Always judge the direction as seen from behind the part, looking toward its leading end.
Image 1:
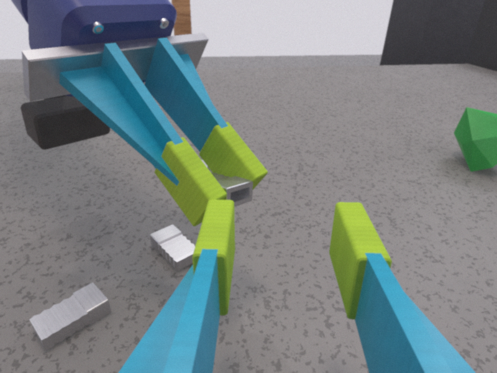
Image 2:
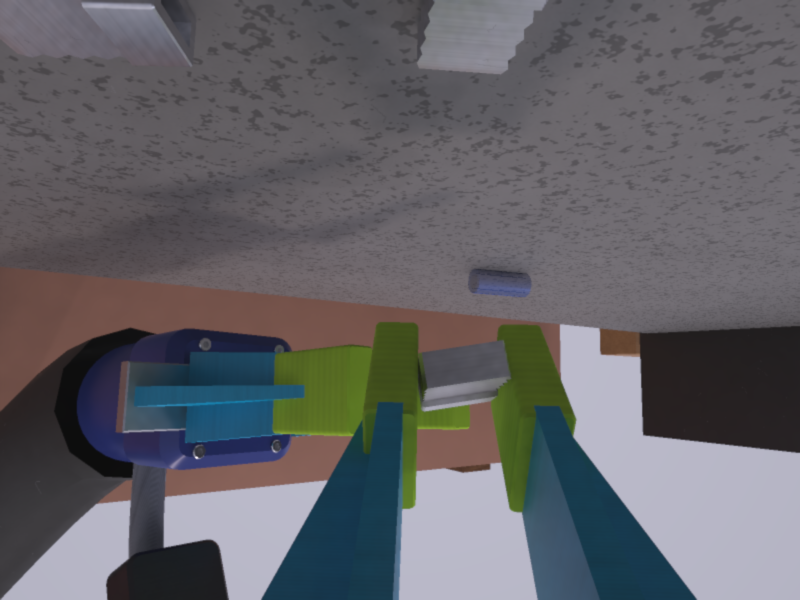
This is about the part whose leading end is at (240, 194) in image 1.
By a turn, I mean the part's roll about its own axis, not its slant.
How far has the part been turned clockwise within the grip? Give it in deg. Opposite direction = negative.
-10
